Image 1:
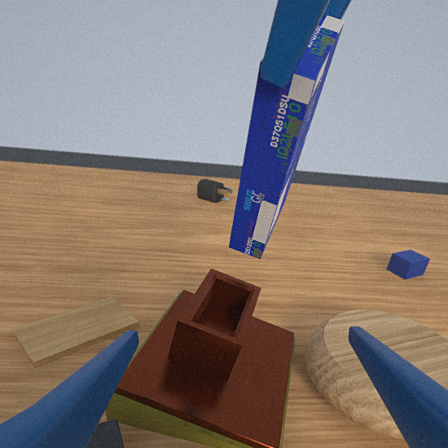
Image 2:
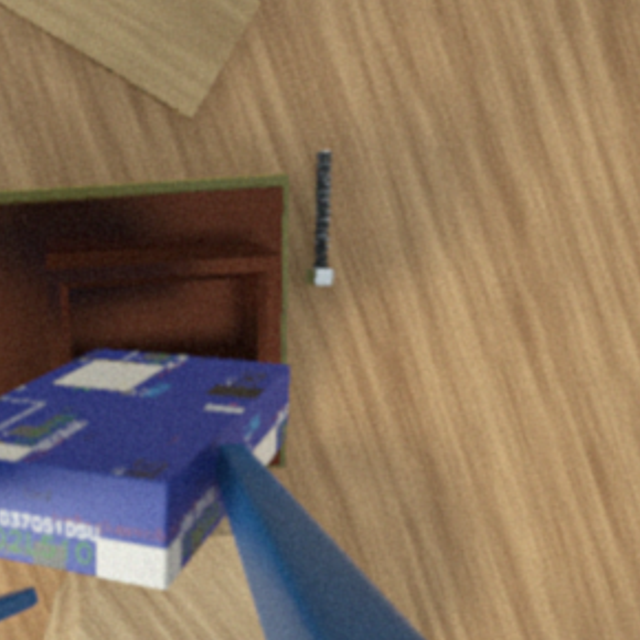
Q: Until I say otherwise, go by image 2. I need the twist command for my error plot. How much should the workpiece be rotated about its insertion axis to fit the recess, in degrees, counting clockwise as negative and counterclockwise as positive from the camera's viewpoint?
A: 2°
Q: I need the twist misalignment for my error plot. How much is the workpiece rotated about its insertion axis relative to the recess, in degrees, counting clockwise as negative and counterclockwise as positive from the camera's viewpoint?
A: -2°
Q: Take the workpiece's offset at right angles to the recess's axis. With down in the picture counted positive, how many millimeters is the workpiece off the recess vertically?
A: 2.8 mm
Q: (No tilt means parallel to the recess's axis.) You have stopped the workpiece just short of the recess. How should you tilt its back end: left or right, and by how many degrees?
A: Right, 25°
